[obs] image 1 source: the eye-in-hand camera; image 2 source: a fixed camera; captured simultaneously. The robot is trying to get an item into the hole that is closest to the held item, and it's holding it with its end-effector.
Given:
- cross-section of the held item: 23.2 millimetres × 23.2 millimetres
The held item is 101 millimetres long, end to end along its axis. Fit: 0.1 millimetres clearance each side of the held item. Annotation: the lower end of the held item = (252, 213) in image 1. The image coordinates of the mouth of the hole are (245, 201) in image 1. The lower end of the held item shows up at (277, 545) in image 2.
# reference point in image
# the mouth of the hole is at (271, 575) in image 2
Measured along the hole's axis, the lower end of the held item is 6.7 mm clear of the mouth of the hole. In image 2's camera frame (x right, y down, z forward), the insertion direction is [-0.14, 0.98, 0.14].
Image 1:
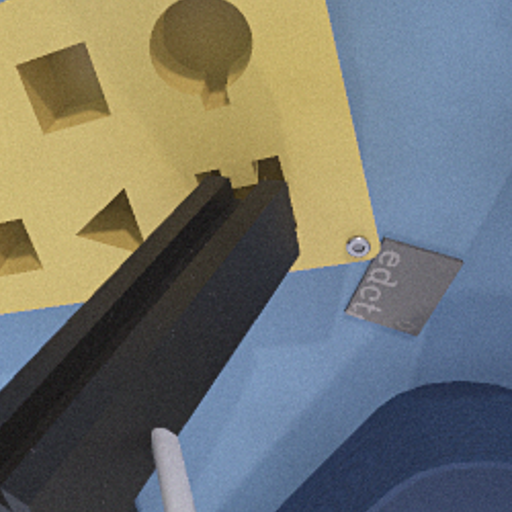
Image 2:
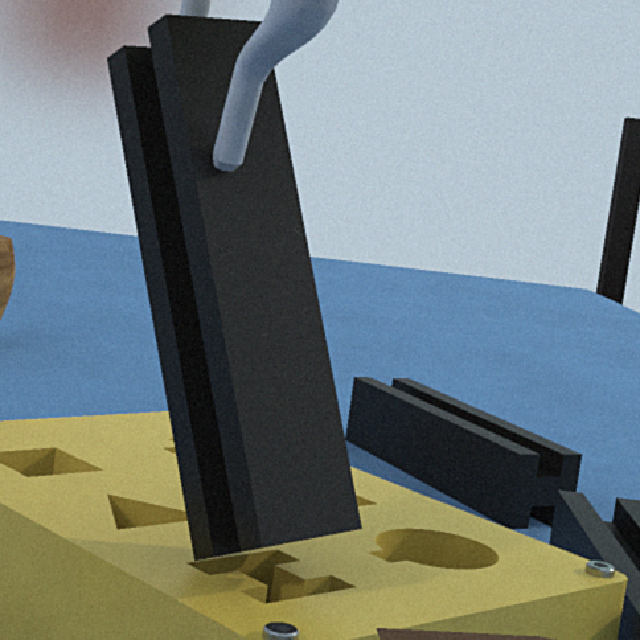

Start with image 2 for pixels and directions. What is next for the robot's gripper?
Swing the item's tail end 18° right and 17° towards the camera, pivoting on its tip. Roll it 5° counterclockwise, as seen from its tail end. Move the item 2 mm away from the camera. Then slide it straight in.
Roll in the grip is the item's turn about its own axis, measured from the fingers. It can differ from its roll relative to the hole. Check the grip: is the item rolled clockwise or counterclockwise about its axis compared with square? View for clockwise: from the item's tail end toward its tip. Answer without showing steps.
Counterclockwise
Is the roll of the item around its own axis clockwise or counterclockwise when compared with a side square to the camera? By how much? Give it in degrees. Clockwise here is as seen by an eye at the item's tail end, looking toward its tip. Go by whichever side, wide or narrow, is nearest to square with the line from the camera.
Counterclockwise, 35°
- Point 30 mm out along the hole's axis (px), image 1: (242, 256)
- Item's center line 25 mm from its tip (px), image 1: (210, 266)
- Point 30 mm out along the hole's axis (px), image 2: (291, 423)
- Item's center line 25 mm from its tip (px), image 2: (254, 415)
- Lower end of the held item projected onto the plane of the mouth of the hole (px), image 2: (273, 578)
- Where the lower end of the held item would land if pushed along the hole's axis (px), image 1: (253, 203)
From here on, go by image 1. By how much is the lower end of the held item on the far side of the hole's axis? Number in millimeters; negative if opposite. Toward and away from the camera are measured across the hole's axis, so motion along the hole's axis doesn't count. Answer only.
1
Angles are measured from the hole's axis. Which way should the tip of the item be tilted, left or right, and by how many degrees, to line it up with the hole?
Left, 23 degrees
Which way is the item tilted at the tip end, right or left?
Right
